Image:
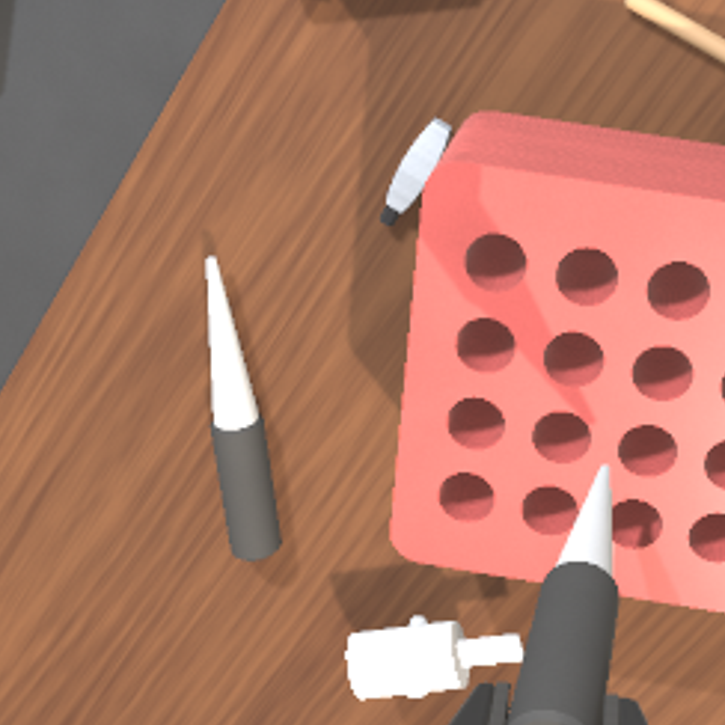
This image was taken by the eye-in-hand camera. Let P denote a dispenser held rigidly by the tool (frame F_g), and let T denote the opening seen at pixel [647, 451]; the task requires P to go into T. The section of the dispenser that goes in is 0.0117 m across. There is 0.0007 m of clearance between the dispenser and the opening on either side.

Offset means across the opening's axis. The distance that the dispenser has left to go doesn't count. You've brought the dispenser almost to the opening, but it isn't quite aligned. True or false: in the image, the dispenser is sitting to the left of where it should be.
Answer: True
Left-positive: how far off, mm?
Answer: 8.9 mm
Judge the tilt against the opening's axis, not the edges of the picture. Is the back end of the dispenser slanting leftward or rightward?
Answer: It slants leftward.
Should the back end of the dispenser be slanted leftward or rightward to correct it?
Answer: It should be slanted rightward.
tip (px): (605, 469)
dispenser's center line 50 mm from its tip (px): (577, 608)
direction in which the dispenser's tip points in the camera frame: [0.15, -0.34, 0.93]
